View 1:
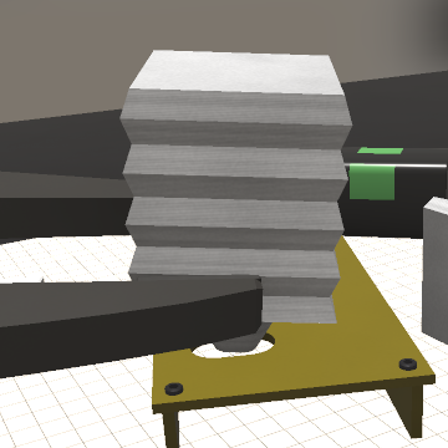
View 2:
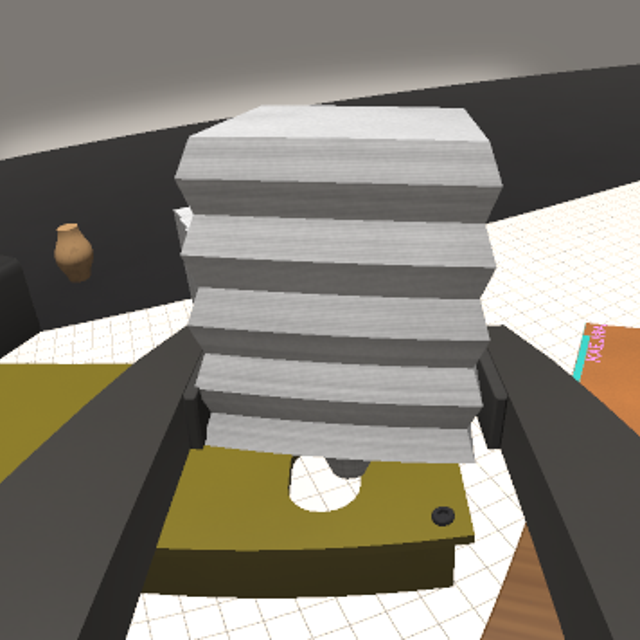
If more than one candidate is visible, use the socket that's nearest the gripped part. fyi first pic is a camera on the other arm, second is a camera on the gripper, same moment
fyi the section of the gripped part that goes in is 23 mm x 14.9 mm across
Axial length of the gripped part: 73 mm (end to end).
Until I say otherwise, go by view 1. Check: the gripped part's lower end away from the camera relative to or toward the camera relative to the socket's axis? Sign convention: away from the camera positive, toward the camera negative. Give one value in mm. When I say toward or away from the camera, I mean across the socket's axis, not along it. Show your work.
View 1: bottom at [235, 345], socket at [232, 343]
View 2: bottom at [349, 462], socket at [324, 472]
Let g be the gap along the axis, d the offset away from view 1's camera, and s the offset to the right in view 1
s ≈ 0.7 mm
In view 1 it looks -0.5 mm out along the axis: 0.9 g + 0.43 d = -0.5
In view 2 it looks 5.7 mm across the axis (right is positive): -0.98 d + 0.18 s = 5.7
Solving: g = 2.2 mm, d = -5.7 mm
Final answer: -5.7

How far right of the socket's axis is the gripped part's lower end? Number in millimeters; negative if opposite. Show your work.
Bottom at [235, 345], socket at [232, 343]
Gap along the axis ≈ 2.2 mm
Pushed straight in, it lands at [236, 352]
Its miss has a component of 2.7 px right
Scale that way ≈ 3.66 px/mm
Offset = 2.7 / 3.66 = 0.7 mm
Final answer: 0.7

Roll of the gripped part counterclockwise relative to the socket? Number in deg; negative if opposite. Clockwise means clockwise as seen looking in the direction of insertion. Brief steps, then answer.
Across its bottom, its midline runs from [214, 344] to [256, 345]
Matched to the socket, that would run from [214, 346] to [256, 344]
So it's rolled about 6° clockwise
Final answer: -6

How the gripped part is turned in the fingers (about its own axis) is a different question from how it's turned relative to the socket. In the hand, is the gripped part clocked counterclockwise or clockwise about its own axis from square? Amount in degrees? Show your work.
Across its bottom, its midline runs from [214, 344] to [256, 345]
Square in the fingers, that would run from [214, 346] to [256, 344]
So it's rolled about 6° clockwise
Final answer: clockwise, 6°

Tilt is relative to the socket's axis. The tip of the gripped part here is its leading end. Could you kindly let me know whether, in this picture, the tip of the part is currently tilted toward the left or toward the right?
The tip is tilted toward the left.

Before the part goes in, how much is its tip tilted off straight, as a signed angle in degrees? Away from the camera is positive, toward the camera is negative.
+5°

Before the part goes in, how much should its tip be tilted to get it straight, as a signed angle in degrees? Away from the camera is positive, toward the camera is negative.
-5°
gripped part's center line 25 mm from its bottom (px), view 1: [236, 261]
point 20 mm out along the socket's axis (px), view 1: [227, 276]
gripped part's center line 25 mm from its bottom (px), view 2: [350, 364]
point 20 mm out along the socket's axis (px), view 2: [313, 402]
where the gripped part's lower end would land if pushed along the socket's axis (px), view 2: [350, 469]
